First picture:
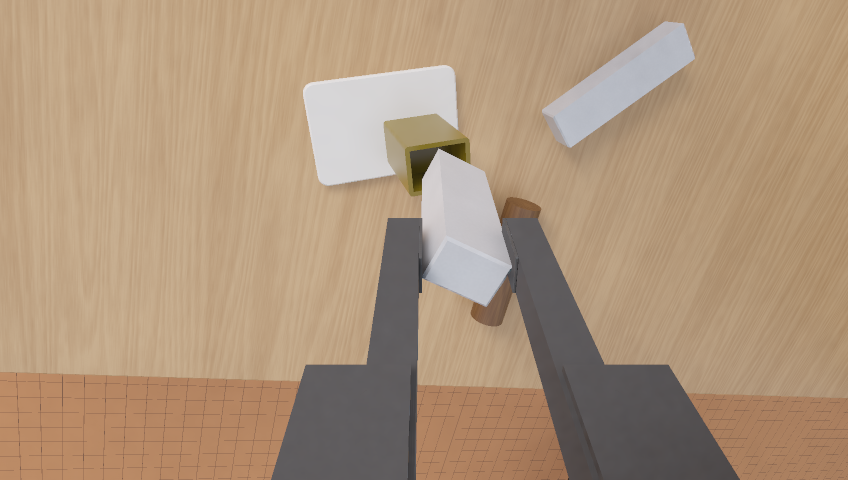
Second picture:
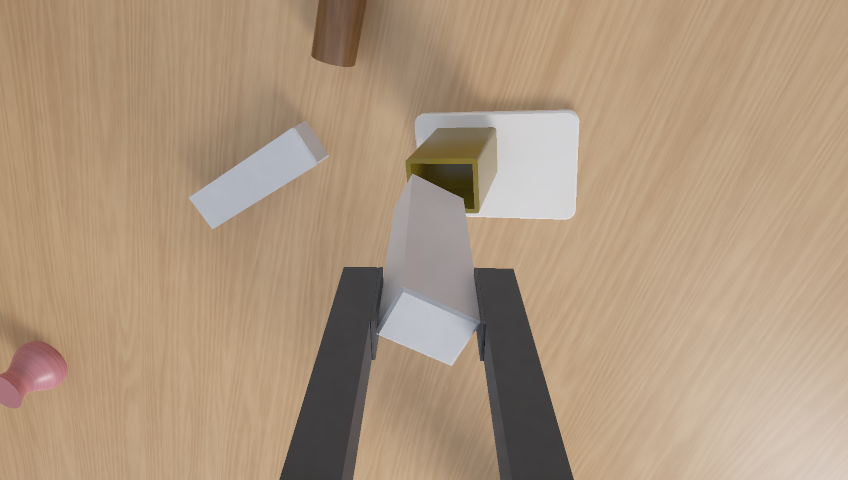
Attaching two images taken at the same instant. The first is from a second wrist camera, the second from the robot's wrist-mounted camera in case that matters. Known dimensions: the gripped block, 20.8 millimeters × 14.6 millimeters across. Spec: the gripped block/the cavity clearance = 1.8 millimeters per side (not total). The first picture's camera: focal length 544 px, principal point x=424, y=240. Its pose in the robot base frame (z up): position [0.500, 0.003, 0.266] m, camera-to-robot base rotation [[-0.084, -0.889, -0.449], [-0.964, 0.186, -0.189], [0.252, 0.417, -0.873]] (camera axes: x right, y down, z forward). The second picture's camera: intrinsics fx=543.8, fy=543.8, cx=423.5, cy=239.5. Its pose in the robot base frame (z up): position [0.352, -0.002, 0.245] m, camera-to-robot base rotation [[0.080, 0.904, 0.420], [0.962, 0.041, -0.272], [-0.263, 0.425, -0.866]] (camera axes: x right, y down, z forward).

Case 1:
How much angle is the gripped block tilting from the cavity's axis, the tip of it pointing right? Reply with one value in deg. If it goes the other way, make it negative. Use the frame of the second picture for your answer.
-15
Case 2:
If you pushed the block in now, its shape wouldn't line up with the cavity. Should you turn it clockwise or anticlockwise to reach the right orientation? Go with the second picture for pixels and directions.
Turn it anticlockwise.
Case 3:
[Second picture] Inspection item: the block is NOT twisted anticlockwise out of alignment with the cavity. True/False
True
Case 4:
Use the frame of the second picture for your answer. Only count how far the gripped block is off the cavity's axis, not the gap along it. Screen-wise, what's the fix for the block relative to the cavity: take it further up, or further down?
Take it further up on the screen.
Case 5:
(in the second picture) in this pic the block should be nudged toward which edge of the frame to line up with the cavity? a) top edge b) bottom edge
a
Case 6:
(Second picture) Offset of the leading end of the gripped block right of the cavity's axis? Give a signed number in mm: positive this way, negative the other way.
-1.7
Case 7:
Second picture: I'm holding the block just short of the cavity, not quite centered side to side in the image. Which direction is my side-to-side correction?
Rightward.
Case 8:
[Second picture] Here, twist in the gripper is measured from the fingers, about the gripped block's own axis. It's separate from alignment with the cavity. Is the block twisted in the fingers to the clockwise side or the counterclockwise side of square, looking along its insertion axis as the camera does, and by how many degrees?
the clockwise side, 27 degrees
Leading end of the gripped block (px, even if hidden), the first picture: x=453, y=174
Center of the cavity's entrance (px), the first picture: x=439, y=167
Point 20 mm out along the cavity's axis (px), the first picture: x=453, y=182
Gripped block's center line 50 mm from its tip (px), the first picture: x=460, y=226
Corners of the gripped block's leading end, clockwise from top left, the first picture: x=439, y=150, x=481, y=171, x=465, y=198, x=424, y=178
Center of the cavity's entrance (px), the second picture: x=442, y=186
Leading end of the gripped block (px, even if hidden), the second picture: x=428, y=202
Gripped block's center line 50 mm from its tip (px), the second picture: x=428, y=267
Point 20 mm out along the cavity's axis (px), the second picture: x=429, y=205
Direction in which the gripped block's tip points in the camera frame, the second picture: [0.01, -0.43, 0.90]
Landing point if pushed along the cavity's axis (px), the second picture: x=438, y=188
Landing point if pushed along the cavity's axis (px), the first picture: x=443, y=164
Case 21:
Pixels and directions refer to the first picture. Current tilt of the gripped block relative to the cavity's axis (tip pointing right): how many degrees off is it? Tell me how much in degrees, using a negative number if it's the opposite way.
15
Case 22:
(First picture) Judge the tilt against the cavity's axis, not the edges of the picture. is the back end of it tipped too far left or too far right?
left
